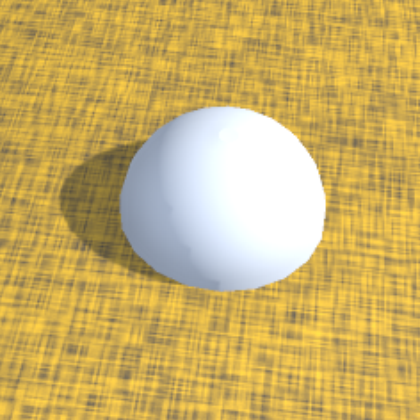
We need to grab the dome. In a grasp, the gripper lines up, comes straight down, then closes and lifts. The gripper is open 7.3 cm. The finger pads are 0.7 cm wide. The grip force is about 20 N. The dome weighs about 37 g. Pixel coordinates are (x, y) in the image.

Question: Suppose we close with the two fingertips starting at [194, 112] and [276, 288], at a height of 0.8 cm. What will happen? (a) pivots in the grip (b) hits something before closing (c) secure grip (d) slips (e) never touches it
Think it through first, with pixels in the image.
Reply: Way in: clear.
The fingers overlap it by 2.3 cm from their tips.
Width at the pads: 5.9 cm
Once gripped, the pads press on it about 15° from head-on.
Weight: about 37 g
Center of mass: [224, 183], 0.2 cm horizontally from the middle of where it's gripped
The pads can hold that.
Answer: c
